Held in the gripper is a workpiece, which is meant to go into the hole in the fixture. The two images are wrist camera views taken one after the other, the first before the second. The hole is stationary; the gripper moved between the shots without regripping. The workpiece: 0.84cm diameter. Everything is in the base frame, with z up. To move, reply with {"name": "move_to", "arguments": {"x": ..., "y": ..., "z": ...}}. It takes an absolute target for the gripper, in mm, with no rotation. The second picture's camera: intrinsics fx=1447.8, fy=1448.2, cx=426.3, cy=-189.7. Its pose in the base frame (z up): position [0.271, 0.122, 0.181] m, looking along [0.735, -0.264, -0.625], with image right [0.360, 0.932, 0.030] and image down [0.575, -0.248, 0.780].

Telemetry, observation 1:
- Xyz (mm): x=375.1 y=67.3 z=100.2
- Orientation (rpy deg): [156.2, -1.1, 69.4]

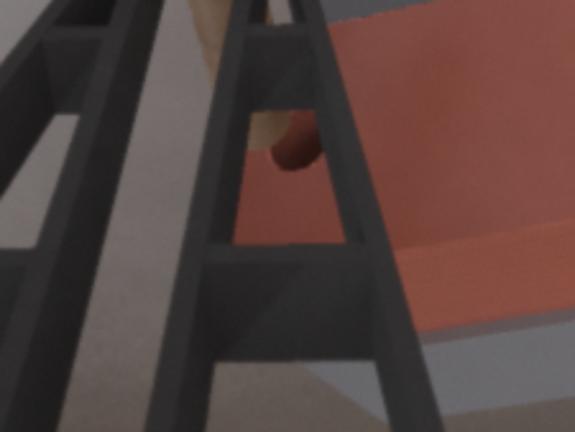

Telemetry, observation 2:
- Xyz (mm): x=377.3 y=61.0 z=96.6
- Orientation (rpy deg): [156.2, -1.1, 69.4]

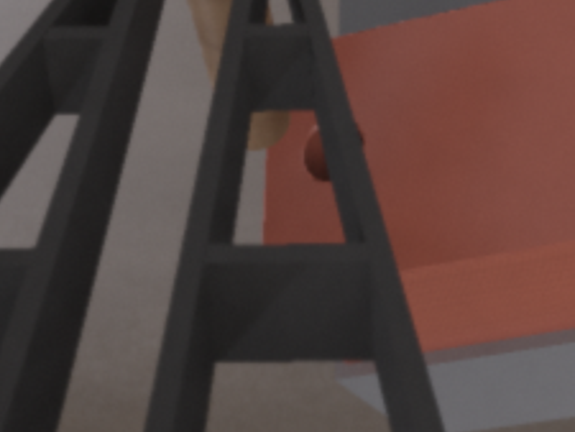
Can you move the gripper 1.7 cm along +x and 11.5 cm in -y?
{"name": "move_to", "arguments": {"x": 394.3, "y": -54.0, "z": 96.6}}
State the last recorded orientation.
[156.2, -1.1, 69.4]
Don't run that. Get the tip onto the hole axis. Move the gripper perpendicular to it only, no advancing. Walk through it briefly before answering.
Now at x=377.3 y=61.0 z=96.6
Move by x=0.0 y=1.4 z=-4.1
x: 377.3 + 0.0 = 377.3
y: 61.0 + 1.4 = 62.4
z: 96.6 - 4.1 = 92.5
So: {"name": "move_to", "arguments": {"x": 377.3, "y": 62.4, "z": 92.5}}
